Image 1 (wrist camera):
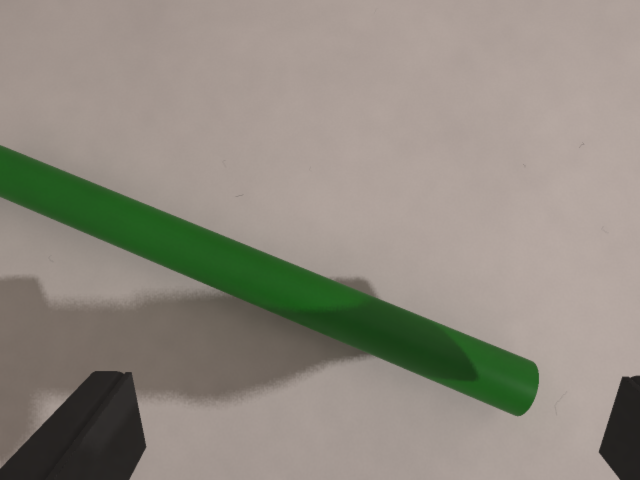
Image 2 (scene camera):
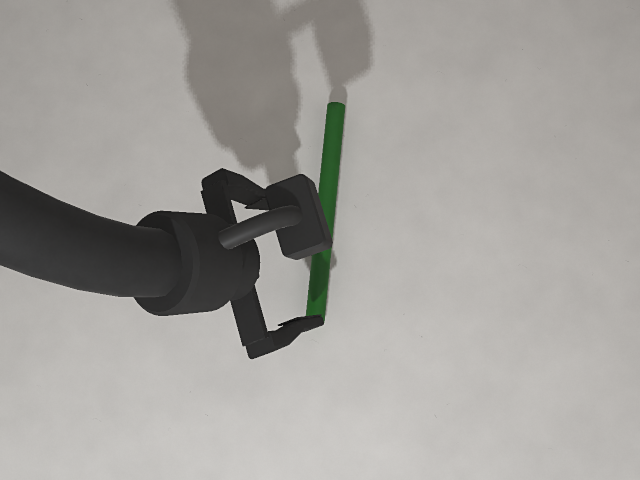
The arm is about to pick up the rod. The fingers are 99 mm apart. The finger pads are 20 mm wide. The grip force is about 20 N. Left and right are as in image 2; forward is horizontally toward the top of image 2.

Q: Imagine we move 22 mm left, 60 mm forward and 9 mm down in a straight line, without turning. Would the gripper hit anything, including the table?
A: No
